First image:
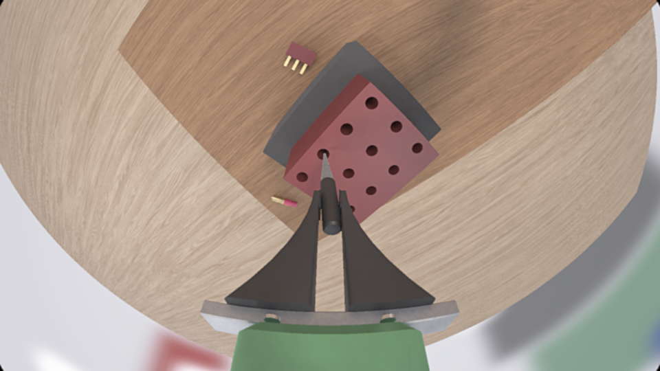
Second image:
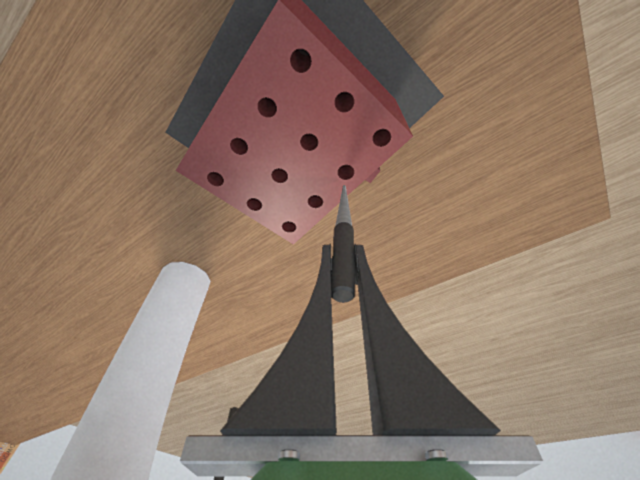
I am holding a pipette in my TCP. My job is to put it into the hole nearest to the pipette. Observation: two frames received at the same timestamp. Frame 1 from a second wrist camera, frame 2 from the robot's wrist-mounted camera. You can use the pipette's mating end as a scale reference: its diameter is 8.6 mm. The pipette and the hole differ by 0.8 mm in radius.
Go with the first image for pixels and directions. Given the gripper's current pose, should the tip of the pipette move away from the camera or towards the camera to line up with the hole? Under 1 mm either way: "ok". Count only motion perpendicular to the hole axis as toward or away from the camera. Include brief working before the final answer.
The first image: tip at [324, 154], hole at [323, 154]
The second image: tip at [344, 186], hole at [345, 172]
Let g be the gap along the axis, d the offset away from the first image's camera, and s the offset to the right in the first image
s ≈ 1.1 mm
In the first image it looks 0.0 mm out along the axis: 0.43 g + 0.9 d - 0.01 s = 0.0
In the second image it looks 7.8 mm out along the axis: 0.49 g - 0.87 d - 0.1 s = 7.8
Solving: g = 8.7 mm, d = -4.2 mm
=> away
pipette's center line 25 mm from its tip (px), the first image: [326, 170]
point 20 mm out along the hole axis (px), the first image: [323, 166]
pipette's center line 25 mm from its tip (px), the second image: [343, 211]
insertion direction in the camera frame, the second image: [0.03, -0.66, 0.75]
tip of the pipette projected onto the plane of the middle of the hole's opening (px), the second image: [343, 178]
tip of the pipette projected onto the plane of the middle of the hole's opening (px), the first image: [324, 149]
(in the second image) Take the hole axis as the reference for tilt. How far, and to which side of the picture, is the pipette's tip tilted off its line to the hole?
2° to the right
